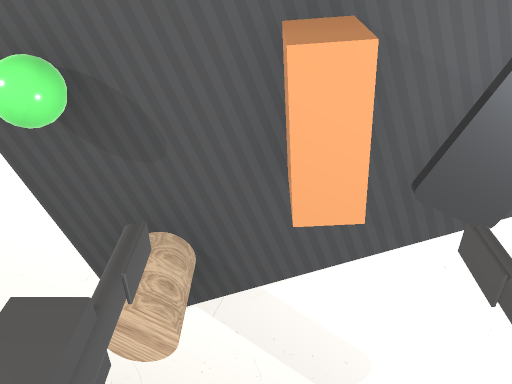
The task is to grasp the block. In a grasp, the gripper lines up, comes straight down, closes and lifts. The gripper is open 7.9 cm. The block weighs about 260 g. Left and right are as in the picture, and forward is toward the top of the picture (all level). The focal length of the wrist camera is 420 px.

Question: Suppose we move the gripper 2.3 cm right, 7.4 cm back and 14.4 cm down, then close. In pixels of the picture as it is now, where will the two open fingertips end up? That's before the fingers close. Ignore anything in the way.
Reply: [254, 189] and [378, 189]

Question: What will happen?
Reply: It's held firmly, and lifts cleanly.

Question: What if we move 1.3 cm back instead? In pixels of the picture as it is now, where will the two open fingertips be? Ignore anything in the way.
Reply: [155, 272] and [449, 274]

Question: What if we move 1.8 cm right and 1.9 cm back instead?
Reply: [222, 289] and [510, 291]

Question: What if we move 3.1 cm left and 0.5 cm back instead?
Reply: [34, 250] and [335, 251]
